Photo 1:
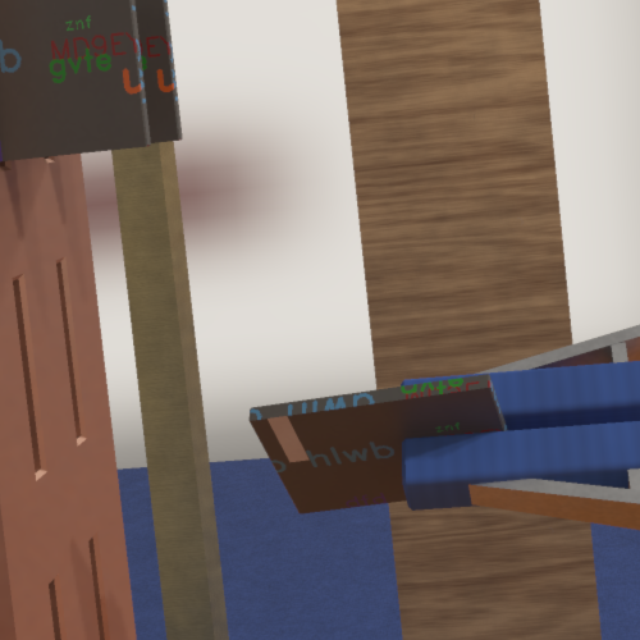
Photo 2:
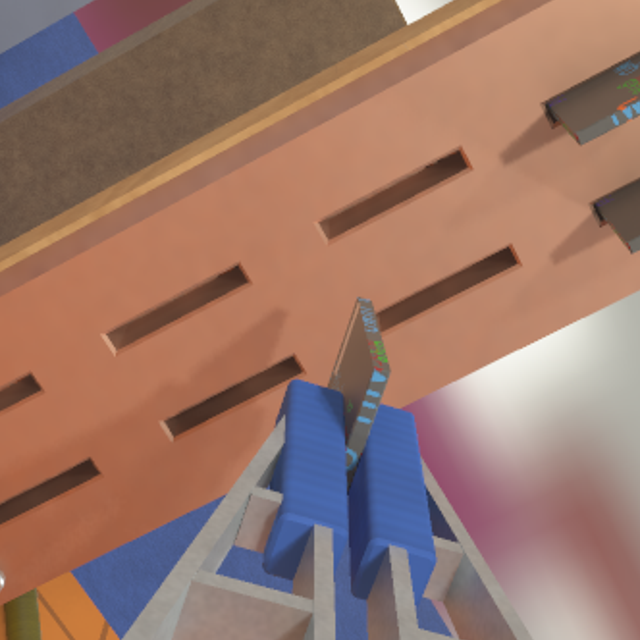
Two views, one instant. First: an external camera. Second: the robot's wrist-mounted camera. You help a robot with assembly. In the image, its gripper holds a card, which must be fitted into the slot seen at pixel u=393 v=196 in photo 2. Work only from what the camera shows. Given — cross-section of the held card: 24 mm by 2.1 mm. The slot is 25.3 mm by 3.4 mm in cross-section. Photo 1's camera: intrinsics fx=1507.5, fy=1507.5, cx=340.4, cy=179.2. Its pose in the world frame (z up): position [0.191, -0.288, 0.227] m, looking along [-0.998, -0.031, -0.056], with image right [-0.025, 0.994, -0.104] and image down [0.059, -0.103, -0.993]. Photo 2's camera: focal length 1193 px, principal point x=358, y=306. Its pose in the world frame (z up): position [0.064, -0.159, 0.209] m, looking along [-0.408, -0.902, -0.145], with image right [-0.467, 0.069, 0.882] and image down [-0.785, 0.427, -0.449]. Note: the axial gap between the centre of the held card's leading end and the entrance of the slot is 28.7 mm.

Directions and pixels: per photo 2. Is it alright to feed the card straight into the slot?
No. Swing the card's rear end 2° to the left and 5° further from the camera, pivoting on its leading end. Roll it 43° clockwise, as seen from its rear end. Shift the card 11 mm to the right and 18 mm nearer to the camera. Then guide it straight in.

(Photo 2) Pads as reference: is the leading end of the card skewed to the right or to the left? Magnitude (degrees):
0°
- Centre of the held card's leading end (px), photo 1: x=275, y=463
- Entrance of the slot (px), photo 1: x=30, y=376
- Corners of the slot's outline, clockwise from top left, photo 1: x=14, y=281, x=23, y=278, x=45, y=468, x=37, y=475
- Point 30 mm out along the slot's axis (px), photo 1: x=255, y=357
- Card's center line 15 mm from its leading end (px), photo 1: x=381, y=448
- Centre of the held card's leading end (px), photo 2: x=338, y=376
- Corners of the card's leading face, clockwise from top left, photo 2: x=357, y=296, x=371, y=300, x=319, y=453, x=305, y=449
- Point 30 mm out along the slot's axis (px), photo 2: x=404, y=254
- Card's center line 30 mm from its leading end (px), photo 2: x=348, y=457
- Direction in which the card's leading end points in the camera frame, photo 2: [-0.06, -0.26, 0.96]
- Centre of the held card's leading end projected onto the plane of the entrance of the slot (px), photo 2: x=336, y=305
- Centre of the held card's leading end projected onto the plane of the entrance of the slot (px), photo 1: x=71, y=478

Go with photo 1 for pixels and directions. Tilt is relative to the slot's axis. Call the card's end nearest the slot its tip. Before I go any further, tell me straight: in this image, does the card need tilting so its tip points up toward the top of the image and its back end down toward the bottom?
Yes

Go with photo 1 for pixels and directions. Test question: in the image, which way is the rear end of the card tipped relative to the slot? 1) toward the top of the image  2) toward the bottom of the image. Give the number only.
1
